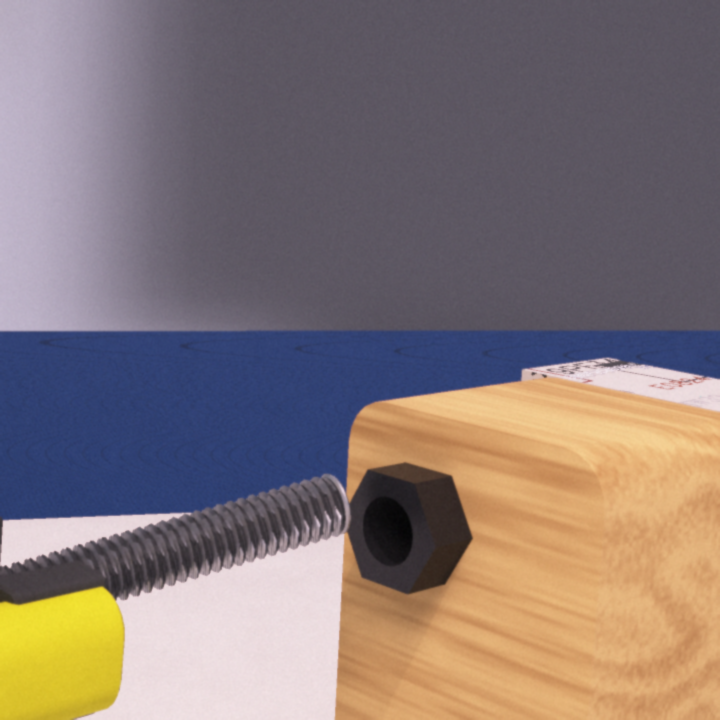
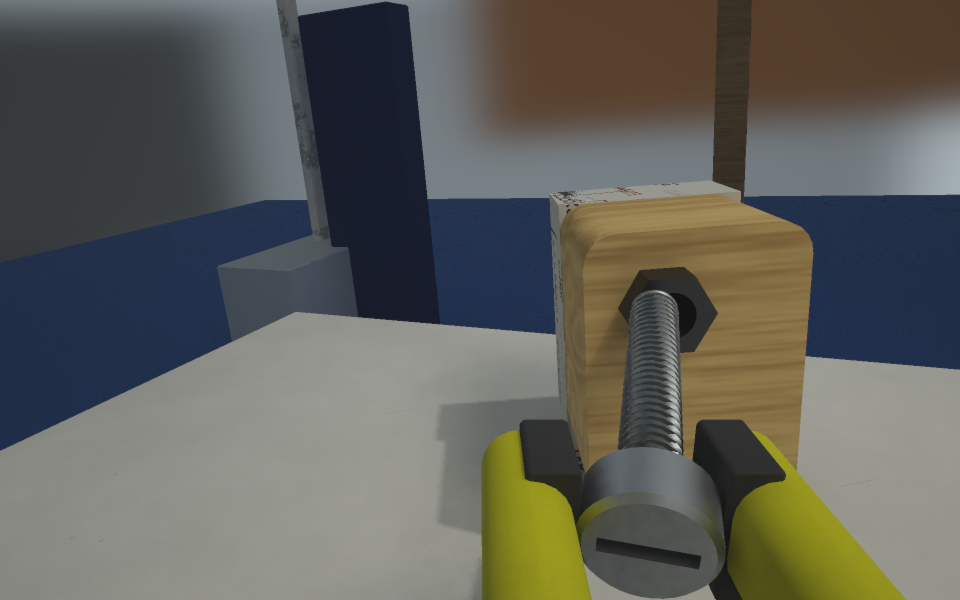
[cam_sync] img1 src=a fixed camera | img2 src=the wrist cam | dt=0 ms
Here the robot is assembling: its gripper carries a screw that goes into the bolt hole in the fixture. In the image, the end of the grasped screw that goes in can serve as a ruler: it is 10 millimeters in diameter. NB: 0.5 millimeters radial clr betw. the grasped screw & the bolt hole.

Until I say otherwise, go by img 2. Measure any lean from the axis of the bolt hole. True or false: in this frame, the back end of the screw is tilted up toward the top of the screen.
False
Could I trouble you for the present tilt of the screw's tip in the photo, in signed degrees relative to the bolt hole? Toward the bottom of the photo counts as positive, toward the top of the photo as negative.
-11°
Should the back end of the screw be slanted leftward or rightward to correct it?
It should be slanted rightward.
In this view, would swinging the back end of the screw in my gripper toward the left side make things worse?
Yes
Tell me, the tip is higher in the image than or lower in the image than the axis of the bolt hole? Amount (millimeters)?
Higher, 3.7 mm
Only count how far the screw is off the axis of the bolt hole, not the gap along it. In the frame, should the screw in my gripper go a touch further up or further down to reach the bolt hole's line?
down
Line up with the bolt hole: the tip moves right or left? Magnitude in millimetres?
Right, 5.8 mm
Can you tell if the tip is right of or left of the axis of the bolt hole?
Left
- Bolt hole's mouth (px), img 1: (387,531)
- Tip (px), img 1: (336,503)
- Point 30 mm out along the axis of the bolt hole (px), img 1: (240,565)
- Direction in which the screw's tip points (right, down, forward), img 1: [0.87, -0.21, 0.45]
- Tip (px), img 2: (654,309)
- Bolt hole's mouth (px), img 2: (671,316)
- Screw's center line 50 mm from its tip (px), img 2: (649,472)
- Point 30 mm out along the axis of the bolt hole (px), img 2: (719,370)
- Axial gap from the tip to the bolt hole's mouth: 6.0 mm
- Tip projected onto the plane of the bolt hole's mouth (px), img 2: (647,300)
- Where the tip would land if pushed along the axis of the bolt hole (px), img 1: (364,498)
